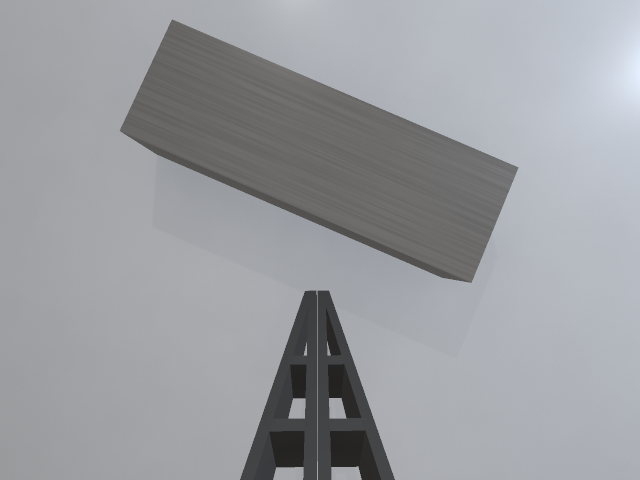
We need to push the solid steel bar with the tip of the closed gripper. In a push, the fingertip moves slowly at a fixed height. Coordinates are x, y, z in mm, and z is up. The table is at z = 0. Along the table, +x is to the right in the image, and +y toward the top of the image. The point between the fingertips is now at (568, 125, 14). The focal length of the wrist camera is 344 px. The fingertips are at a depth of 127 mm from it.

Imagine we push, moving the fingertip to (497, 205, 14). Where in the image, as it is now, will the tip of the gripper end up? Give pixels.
(131, 88)

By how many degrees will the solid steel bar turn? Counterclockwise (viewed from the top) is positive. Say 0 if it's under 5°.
-12

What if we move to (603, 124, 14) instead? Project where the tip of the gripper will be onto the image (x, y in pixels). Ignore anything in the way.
(413, 304)
